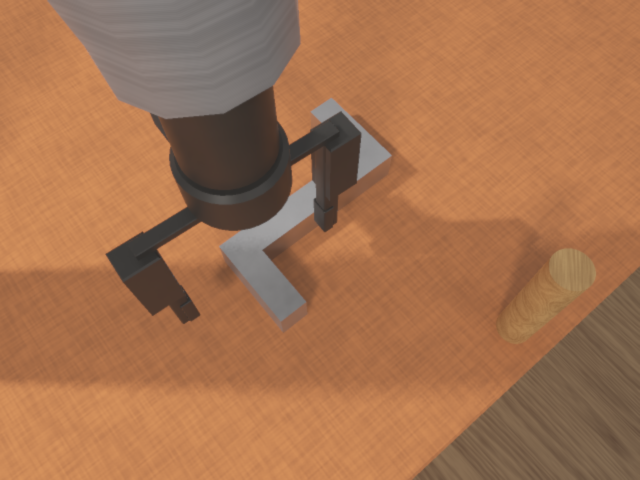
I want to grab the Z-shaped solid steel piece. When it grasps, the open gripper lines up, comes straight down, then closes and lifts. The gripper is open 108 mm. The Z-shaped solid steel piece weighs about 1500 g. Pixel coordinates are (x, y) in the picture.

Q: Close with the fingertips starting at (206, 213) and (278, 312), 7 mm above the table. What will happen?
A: A finger hits the Z-shaped solid steel piece on the way in.
